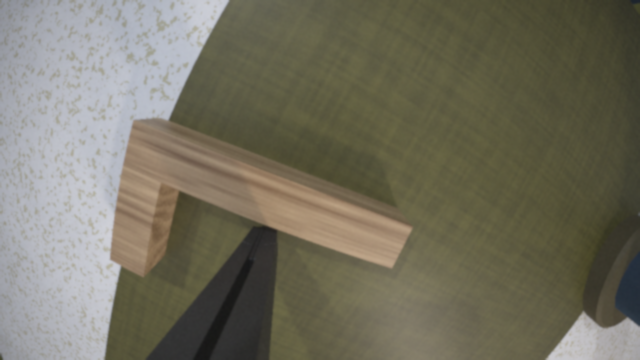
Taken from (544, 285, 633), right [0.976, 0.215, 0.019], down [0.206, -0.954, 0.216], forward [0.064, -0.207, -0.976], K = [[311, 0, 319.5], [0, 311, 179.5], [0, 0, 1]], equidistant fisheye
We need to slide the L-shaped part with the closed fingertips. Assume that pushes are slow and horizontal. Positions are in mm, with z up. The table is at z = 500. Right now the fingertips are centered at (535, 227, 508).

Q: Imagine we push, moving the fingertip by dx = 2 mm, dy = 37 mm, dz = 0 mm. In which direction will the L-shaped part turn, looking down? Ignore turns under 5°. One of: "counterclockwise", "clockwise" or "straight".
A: counterclockwise
